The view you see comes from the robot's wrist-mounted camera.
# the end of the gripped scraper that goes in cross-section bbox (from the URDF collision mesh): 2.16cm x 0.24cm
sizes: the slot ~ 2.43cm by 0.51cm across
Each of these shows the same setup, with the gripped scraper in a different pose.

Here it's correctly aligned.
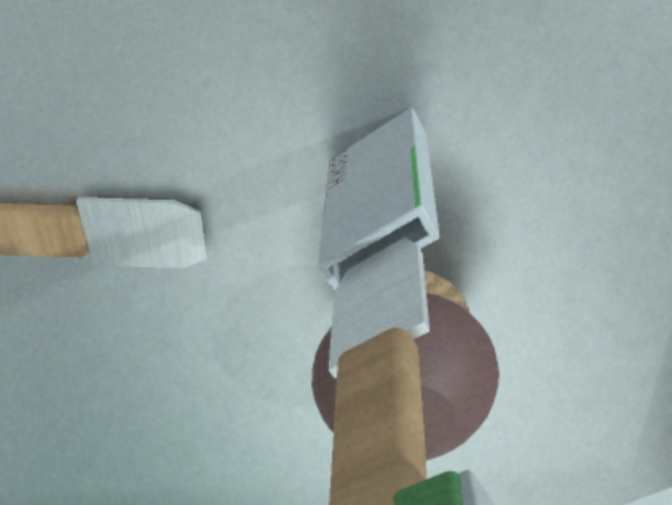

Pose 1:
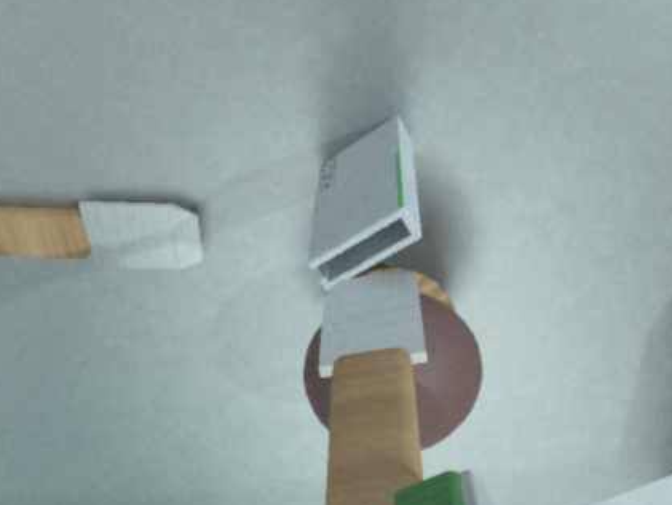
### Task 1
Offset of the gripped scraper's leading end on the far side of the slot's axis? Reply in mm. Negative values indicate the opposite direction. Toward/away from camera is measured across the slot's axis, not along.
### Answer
0.9
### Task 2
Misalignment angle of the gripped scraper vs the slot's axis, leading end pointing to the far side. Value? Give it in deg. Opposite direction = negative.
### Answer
3
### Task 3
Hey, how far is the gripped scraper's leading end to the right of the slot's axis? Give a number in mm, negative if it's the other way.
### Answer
1.9

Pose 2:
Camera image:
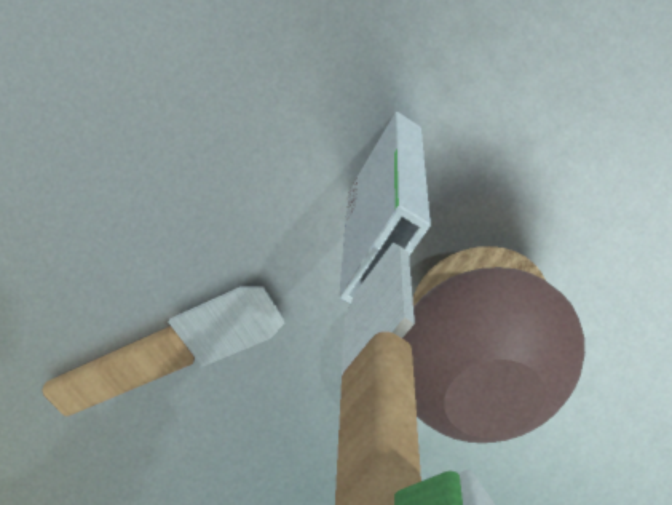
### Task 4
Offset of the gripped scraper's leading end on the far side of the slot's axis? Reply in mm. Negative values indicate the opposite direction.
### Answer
-2.2
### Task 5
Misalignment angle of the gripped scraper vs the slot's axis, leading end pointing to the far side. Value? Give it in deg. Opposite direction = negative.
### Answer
2
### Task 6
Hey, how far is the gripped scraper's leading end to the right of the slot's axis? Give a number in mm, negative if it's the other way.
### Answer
-1.7

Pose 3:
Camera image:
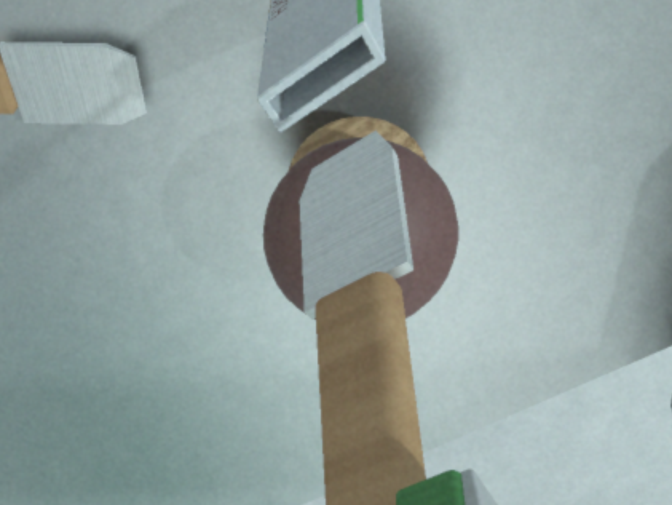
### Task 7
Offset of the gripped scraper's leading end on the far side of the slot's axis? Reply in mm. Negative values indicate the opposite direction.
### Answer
4.5
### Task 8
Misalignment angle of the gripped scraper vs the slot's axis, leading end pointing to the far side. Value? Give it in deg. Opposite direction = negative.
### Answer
-9
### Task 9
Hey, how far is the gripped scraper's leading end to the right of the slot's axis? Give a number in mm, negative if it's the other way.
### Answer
5.4

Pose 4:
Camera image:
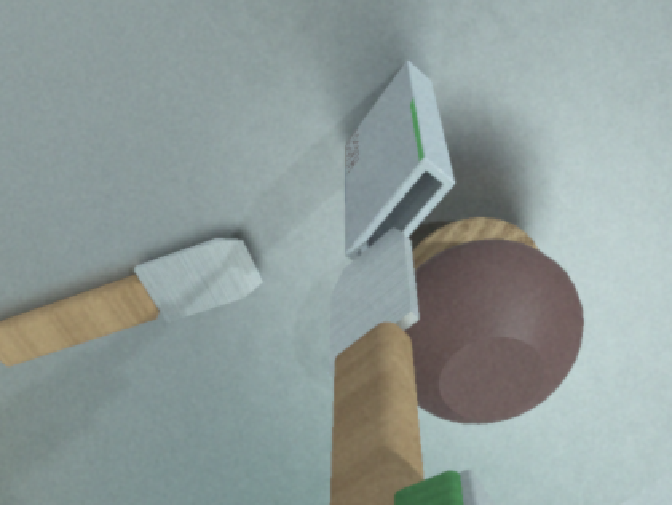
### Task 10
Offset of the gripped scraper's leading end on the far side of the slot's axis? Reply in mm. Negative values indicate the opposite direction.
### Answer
5.7
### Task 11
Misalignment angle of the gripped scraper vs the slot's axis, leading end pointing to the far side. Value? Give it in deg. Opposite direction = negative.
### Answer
0
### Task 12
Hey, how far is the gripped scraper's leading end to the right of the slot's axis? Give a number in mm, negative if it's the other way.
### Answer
-6.9

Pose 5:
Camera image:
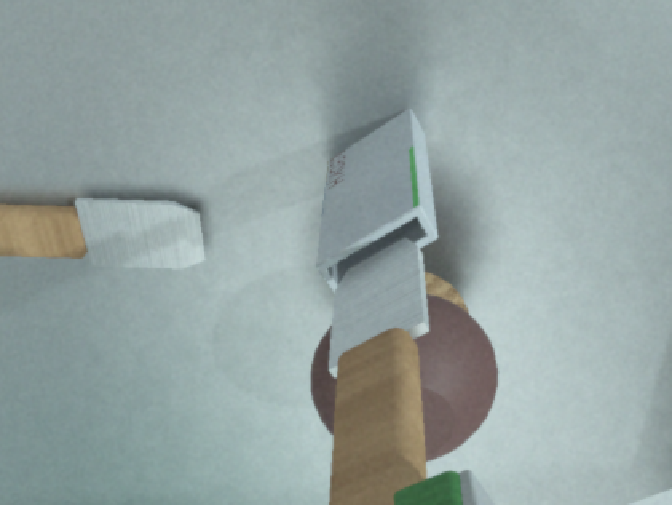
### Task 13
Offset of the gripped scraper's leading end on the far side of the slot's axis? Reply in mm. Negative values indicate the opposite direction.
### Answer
0.2
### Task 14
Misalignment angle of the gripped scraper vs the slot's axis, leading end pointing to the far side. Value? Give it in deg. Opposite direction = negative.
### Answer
0
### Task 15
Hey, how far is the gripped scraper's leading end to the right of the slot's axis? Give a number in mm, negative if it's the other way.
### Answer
0.4

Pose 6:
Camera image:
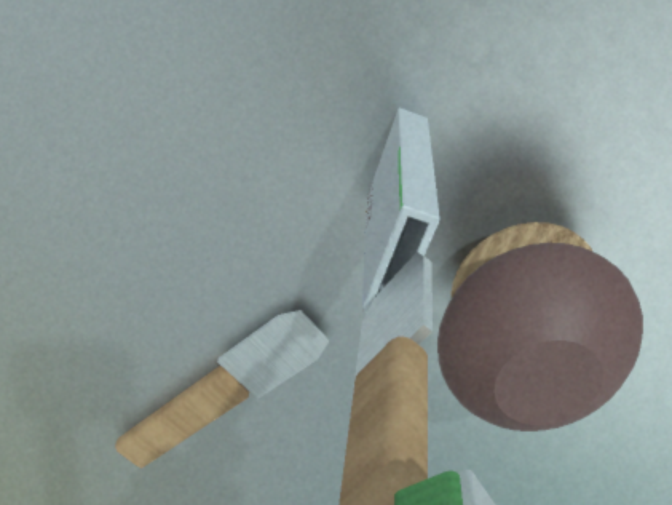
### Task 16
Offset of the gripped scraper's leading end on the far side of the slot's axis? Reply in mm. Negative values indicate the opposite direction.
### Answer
1.9
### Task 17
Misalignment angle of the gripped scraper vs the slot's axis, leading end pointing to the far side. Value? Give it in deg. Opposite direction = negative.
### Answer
4
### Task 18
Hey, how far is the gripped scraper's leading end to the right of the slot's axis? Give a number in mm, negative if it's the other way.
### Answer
-0.6

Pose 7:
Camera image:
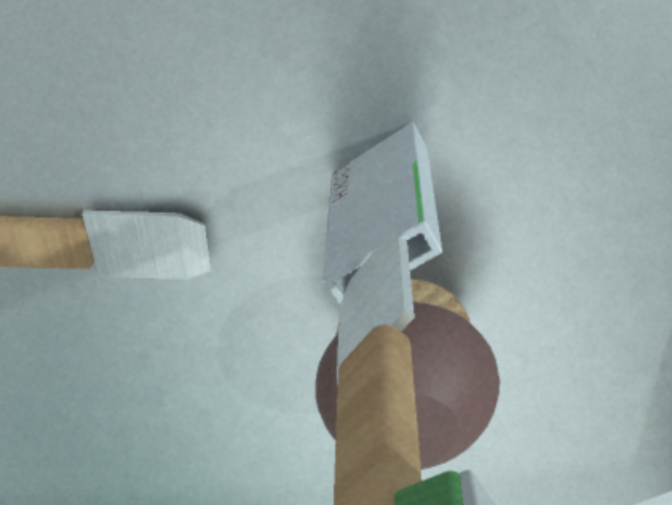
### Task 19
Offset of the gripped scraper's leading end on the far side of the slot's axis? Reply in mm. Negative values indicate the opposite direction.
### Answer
-3.5
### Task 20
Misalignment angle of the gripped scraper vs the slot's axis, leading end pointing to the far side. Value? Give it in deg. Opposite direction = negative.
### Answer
0
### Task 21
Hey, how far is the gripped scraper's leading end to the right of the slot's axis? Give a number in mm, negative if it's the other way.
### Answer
-2.2
